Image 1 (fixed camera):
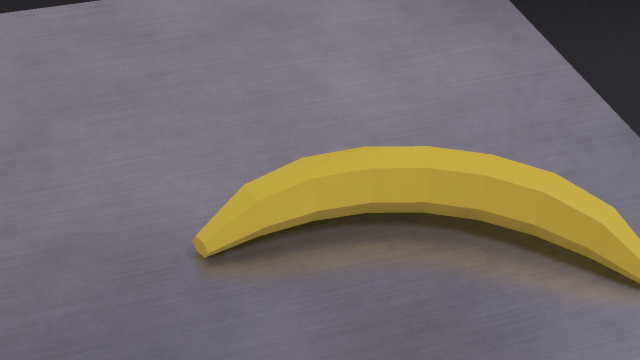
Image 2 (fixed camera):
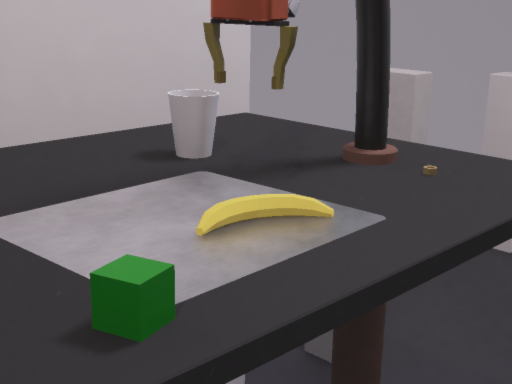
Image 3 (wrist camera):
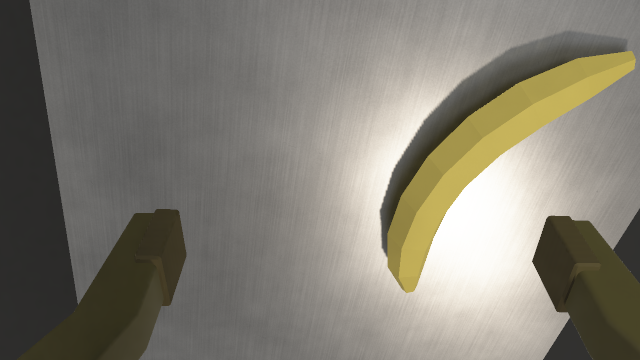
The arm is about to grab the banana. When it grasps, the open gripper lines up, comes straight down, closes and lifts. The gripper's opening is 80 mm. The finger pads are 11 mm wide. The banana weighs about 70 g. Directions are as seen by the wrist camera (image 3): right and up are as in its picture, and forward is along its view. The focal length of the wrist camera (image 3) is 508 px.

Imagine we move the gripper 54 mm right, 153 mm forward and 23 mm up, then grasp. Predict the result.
It's held firmly, and lifts cleanly.

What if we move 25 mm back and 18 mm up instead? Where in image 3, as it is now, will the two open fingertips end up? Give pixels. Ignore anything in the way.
(145, 142) and (599, 150)

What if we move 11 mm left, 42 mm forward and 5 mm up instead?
(185, 203) and (445, 207)

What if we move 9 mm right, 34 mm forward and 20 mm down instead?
(246, 289) and (520, 293)

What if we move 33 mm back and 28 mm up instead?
(127, 77) and (628, 86)

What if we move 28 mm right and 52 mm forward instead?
(311, 216) and (555, 220)
